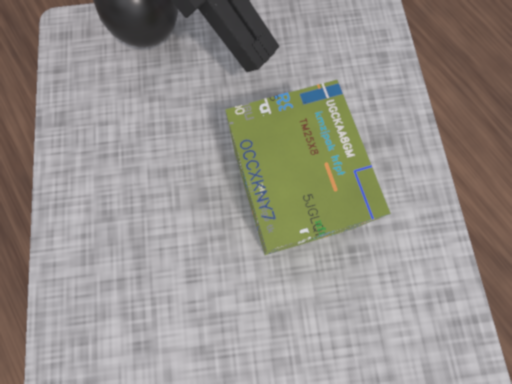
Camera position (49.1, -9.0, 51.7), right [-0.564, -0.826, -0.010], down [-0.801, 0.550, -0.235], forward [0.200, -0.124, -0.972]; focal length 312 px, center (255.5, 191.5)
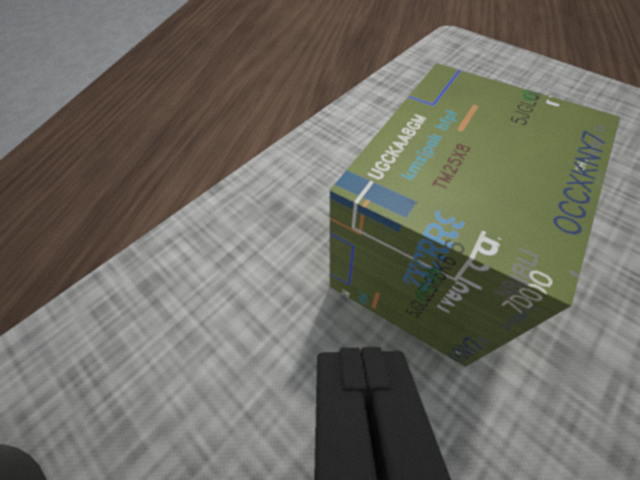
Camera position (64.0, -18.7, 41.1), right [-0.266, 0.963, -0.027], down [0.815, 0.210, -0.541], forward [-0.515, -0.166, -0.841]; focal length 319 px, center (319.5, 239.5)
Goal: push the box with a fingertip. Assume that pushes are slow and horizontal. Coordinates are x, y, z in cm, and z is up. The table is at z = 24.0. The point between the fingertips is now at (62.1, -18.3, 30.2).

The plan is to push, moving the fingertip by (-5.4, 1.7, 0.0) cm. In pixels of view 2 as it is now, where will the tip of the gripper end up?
(430, 249)

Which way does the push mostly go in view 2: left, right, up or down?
up

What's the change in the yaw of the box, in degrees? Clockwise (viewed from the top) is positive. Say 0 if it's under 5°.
0

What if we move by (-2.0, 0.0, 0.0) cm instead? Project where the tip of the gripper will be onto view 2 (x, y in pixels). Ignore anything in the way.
(371, 320)
